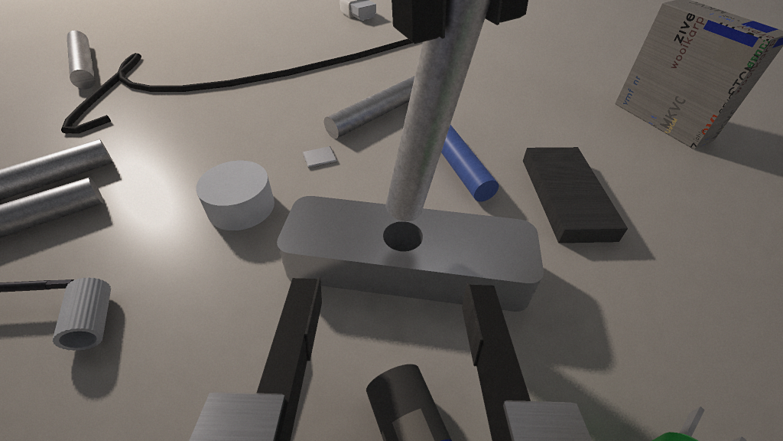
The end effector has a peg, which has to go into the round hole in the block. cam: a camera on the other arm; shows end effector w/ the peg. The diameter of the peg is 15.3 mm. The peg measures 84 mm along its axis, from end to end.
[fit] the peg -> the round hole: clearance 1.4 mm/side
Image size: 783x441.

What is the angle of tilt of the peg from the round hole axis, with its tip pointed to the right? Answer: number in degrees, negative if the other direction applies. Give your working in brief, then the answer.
Tip at (403, 207)
50 mm back along its center line: (433, 100)
If it were straight, that would be at (410, 98)
The difference has a component of 23.6 px to the right
At about 3.07 px/mm, that's 23.6 / 3.07 = 7.7 mm
Its rear end leans asin(7.7 / 50) = 9° that way, so its tip points to the left
=> -9

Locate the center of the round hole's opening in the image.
(403, 235)

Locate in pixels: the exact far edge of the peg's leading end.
(404, 195)

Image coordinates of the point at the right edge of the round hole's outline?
(422, 237)

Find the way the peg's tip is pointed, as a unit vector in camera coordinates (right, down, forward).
[-0.17, 0.68, 0.72]

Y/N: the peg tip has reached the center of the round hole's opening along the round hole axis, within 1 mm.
No

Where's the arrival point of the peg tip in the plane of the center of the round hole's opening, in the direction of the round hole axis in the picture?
(402, 237)
